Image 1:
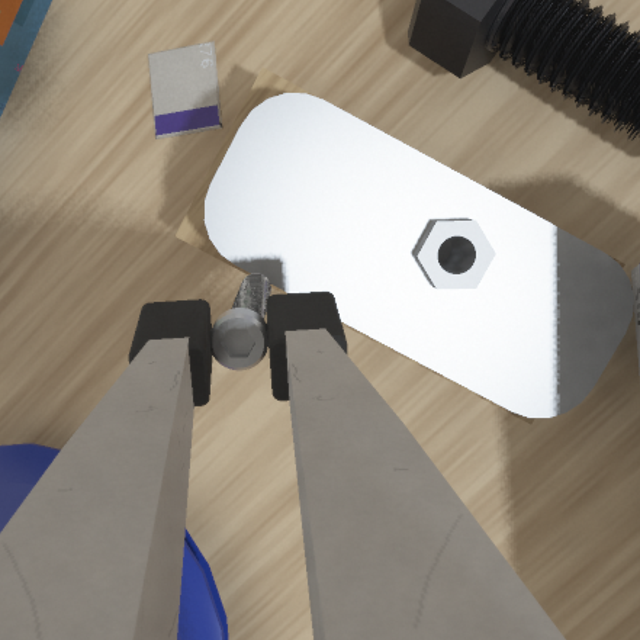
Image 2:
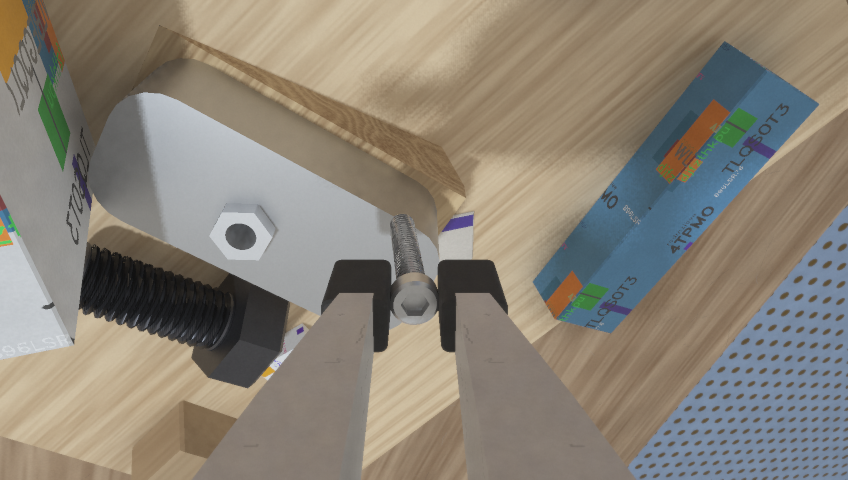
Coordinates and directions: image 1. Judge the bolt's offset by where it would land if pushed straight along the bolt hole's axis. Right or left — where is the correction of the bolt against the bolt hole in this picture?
Right
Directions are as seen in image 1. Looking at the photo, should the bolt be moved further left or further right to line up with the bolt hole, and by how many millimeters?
Further right, 38.4 mm
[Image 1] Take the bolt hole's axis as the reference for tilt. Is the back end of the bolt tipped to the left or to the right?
left
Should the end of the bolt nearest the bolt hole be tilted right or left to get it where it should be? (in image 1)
left
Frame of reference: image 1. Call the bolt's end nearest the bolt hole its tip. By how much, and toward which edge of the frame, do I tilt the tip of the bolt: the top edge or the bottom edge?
7° toward the bottom edge
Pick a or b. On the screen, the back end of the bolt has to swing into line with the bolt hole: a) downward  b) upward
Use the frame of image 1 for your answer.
b
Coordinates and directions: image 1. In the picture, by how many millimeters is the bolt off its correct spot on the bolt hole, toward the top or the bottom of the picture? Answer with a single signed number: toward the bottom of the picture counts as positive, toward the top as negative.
+6.2 mm
